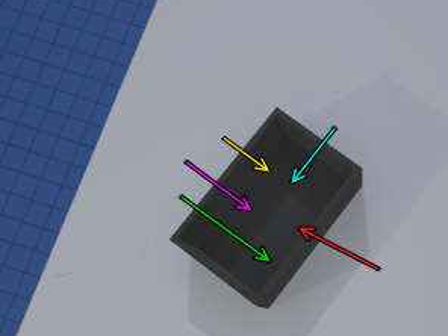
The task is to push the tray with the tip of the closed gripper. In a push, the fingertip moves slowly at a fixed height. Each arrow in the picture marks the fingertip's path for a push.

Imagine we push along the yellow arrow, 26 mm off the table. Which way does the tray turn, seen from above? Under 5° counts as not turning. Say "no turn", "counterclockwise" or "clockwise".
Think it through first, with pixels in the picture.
The push goes from [224, 138] to [267, 170].
In the picture, it goes mostly right.
The center of mass is at [273, 212].
The push's line passes above the center of mass.
Pushing right, above the center of mass, turns it clockwise.
Answer: clockwise
